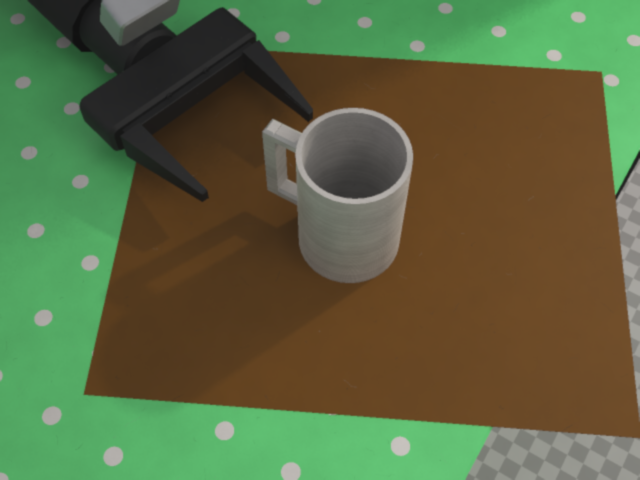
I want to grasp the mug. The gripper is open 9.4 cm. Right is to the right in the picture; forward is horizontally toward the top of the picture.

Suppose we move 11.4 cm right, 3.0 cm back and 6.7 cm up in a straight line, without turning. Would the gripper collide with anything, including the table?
Yes
